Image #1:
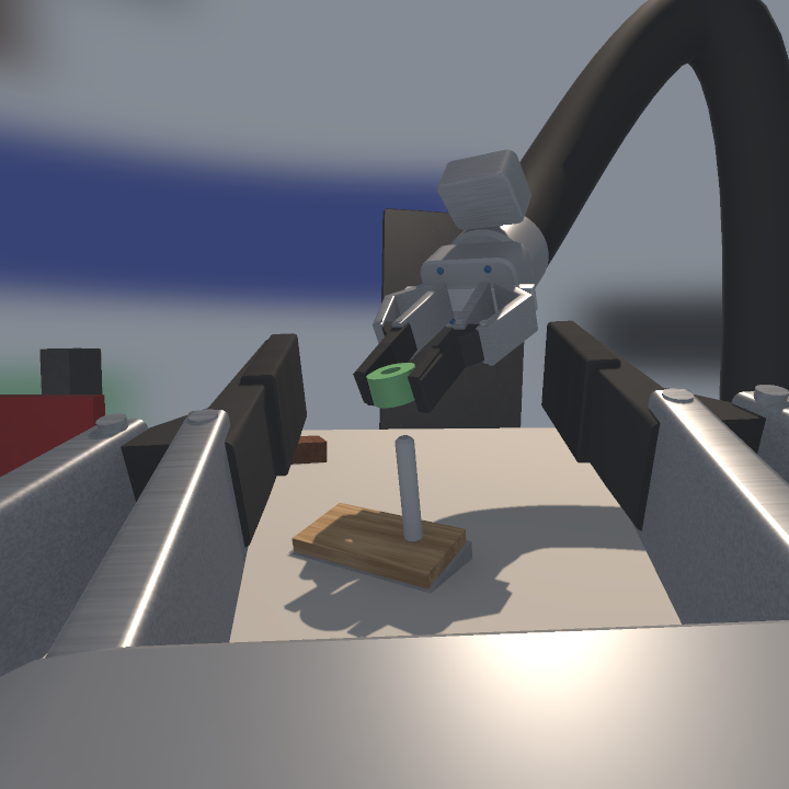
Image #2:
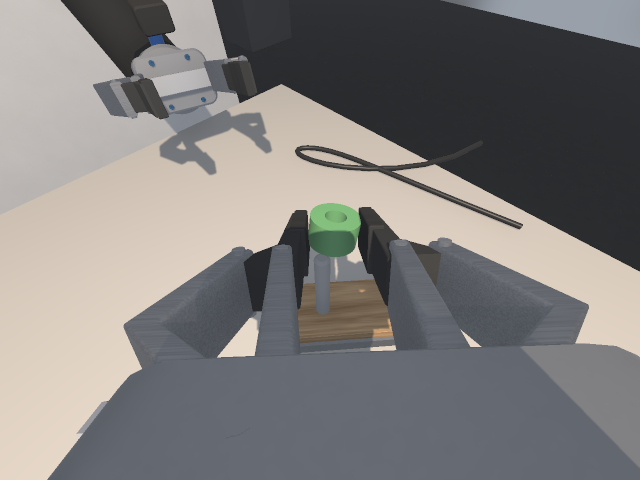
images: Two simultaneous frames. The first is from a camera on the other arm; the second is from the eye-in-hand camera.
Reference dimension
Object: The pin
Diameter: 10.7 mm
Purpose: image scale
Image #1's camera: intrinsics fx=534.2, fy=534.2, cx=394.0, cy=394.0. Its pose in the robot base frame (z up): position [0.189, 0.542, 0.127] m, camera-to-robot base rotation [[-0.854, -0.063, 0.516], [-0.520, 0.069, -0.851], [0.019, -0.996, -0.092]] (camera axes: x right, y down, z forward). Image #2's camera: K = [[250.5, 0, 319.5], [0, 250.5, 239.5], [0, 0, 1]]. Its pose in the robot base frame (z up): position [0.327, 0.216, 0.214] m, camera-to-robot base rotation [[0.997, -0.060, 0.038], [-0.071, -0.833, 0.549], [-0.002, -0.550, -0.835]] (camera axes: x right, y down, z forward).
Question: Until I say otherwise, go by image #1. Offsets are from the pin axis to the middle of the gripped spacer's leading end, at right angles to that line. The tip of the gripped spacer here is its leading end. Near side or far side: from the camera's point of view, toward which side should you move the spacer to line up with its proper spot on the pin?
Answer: Near side

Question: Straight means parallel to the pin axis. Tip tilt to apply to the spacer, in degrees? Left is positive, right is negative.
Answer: +9°
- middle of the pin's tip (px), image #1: (404, 437)
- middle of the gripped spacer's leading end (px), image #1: (397, 398)
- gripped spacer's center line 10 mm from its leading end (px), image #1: (393, 381)
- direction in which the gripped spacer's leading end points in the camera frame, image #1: [0.24, 0.93, 0.28]
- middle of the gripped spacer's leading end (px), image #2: (331, 241)
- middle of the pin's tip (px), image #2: (322, 257)
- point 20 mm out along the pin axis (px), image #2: (321, 234)
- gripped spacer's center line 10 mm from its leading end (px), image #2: (334, 226)
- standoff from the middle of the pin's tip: 20 mm
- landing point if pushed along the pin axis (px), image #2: (331, 264)
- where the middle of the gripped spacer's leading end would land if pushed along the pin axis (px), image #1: (401, 432)

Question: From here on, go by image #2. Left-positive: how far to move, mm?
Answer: 6 mm

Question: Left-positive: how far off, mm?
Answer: -6 mm
